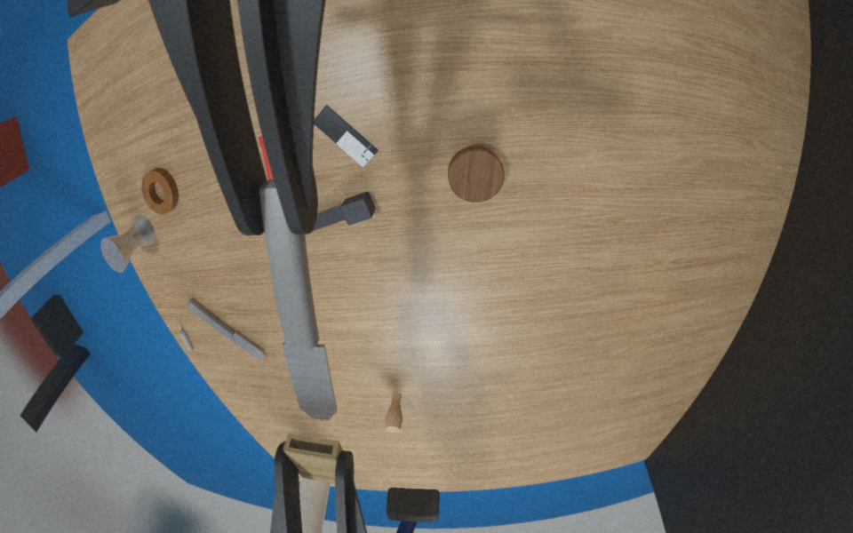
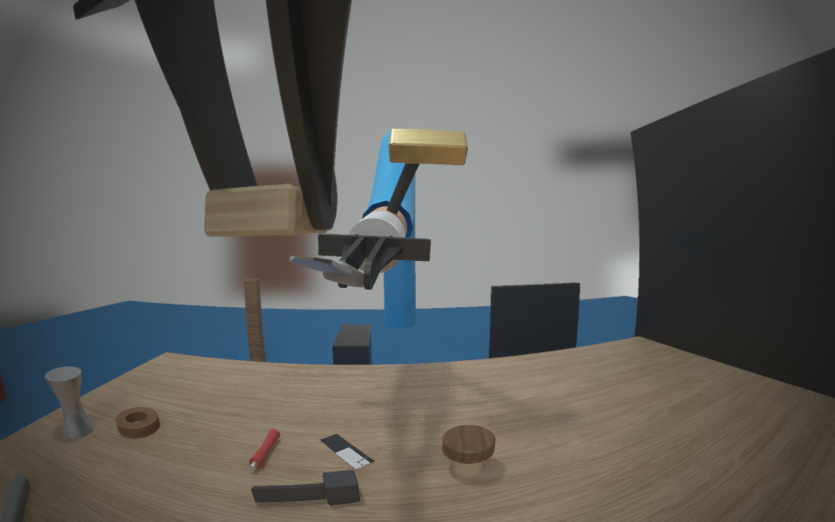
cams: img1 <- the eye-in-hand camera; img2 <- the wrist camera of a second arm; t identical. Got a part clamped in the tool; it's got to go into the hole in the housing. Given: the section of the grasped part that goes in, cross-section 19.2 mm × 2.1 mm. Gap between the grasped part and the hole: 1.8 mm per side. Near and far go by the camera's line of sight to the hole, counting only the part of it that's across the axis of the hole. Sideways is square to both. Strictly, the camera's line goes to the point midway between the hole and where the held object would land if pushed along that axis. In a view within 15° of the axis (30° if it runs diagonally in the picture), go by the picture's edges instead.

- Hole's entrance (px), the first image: (310, 446)
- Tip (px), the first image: (321, 418)
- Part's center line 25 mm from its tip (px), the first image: (312, 384)
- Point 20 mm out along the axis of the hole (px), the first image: (299, 427)
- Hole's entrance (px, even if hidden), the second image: (293, 219)
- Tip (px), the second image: (303, 257)
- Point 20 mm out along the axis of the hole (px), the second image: (309, 222)
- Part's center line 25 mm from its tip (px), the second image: (321, 265)
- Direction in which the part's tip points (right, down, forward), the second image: [0.00, -0.15, -0.99]
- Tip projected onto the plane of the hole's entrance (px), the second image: (300, 258)
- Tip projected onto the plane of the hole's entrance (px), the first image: (323, 422)

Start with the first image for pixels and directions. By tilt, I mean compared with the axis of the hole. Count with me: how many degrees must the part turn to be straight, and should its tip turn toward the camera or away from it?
8 degrees, away from the camera.

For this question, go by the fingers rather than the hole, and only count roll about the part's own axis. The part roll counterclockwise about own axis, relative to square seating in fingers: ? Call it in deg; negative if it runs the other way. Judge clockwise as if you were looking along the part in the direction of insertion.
1

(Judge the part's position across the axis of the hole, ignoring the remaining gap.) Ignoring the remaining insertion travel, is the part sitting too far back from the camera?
Yes.

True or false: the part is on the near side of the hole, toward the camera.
False

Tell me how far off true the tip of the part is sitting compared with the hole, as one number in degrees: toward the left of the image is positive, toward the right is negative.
7°

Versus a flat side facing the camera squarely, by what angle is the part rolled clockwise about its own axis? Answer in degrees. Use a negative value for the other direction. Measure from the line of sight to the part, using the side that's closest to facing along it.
23

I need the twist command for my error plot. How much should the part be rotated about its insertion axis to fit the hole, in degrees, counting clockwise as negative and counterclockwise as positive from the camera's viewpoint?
-4°

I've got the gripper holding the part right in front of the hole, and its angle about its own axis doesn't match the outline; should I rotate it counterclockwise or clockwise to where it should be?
Rotate it 4° clockwise.
